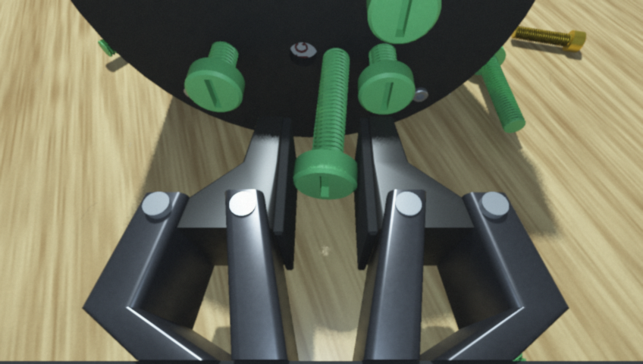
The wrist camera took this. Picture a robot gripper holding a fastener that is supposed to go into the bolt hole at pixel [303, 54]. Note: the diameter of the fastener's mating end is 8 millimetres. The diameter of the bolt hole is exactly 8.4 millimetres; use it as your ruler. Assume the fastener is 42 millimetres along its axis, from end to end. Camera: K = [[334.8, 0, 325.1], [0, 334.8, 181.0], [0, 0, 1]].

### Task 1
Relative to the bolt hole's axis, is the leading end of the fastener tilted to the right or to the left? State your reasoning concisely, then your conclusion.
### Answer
Leading end at (336, 58)
30 mm back along its center line: (328, 143)
If it were straight, that would be at (335, 139)
The difference has a component of 7.0 px to the left
At about 4.02 px/mm, that's 7.0 / 4.02 = 1.7 mm
Its tail end leans asin(1.7 / 30) = 3° that way, so its leading end points to the right
Answer: right
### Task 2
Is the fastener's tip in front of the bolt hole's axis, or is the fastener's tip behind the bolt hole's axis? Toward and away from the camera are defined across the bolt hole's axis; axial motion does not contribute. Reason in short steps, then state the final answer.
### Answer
Leading end at (336, 58), bolt hole at (303, 54)
Gap along the axis ≈ 1.7 mm
Pushed straight in, it lands at (336, 54)
Its miss has a component of 2.2 px toward the viewer
Scale that way ≈ 2.84 px/mm
Offset = 2.2 / 2.84 = 0.8 mm
Answer: in front
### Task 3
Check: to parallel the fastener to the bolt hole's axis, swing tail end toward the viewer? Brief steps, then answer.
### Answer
Leading end at (336, 58)
30 mm back along its center line: (328, 143)
If it were straight, that would be at (335, 139)
The difference has a component of 4.2 px away from the viewer
At about 2.49 px/mm, that's 4.2 / 2.49 = 1.7 mm
Its tail end leans asin(1.7 / 30) = 3° that way, so its leading end points toward the viewer
Answer: yes
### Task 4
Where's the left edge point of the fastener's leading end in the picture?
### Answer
(323, 57)
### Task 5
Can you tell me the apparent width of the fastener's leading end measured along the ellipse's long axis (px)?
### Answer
26
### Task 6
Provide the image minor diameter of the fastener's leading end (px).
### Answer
21
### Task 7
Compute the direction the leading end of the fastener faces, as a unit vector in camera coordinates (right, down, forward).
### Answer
[0.08, -0.88, 0.47]
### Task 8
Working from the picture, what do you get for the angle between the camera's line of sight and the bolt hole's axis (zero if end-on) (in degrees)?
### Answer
39
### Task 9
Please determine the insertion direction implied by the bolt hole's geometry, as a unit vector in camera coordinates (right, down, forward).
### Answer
[0.02, -0.86, 0.52]
